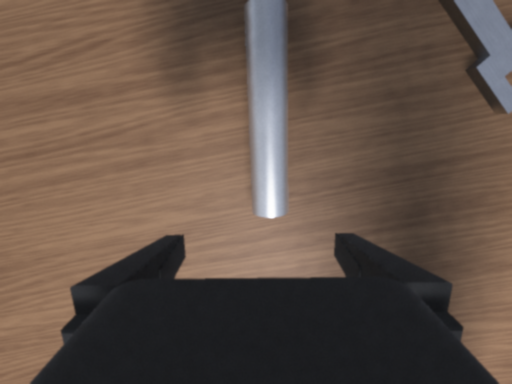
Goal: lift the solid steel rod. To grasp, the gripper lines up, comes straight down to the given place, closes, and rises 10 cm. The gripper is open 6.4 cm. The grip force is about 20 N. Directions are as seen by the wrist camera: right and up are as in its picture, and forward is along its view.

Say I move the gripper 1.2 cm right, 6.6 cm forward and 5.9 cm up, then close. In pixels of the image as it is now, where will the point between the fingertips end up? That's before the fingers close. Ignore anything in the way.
(275, 138)

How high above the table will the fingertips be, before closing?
2.1 cm

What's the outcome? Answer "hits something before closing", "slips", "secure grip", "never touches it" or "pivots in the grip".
slips

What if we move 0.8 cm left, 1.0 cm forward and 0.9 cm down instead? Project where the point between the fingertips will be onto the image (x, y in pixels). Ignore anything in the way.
(241, 258)

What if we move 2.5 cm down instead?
(259, 302)

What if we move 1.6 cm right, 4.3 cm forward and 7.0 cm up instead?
(285, 111)

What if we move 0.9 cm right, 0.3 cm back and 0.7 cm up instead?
(279, 229)
